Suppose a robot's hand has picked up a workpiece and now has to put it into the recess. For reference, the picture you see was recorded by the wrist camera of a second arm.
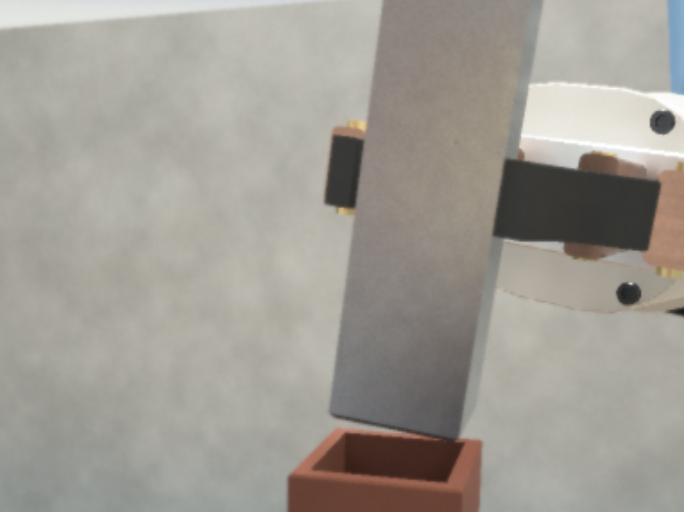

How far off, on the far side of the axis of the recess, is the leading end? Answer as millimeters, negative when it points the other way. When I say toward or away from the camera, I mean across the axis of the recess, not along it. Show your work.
Leading end at (405, 414), recess at (391, 455)
Gap along the axis ≈ 7.5 mm
Pushed straight in, it lands at (404, 456)
Its miss has a component of 0.7 px nearer to the camera
Scale that way ≈ 1.78 px/mm
Offset = 0.7 / 1.78 = 0.4 mm
Answer: -0.4

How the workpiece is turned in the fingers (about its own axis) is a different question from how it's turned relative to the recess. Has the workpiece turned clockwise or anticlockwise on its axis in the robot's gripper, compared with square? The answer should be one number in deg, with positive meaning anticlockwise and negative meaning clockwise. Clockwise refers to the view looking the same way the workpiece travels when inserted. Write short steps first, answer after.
Across its leading end, its midline runs from (350, 403) to (461, 425)
Square in the fingers, that would run from (358, 399) to (455, 430)
So it's rolled about 20° anticlockwise
Answer: +20

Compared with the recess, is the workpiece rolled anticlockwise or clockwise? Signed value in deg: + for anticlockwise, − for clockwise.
-1

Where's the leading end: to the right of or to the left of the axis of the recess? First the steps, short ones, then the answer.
Leading end at (405, 414), recess at (391, 455)
Gap along the axis ≈ 7.5 mm
Pushed straight in, it lands at (404, 456)
Its miss has a component of 12.5 px to the right
Scale that way ≈ 5.74 px/mm
Offset = 12.5 / 5.74 = 2.2 mm
Answer: Right

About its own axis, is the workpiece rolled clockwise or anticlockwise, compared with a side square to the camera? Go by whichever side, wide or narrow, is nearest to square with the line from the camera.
Clockwise

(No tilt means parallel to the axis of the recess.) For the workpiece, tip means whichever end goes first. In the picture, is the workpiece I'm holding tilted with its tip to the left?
Yes
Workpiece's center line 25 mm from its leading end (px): (426, 271)
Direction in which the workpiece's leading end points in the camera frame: [-0.14, 0.97, 0.20]
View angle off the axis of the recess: 72°
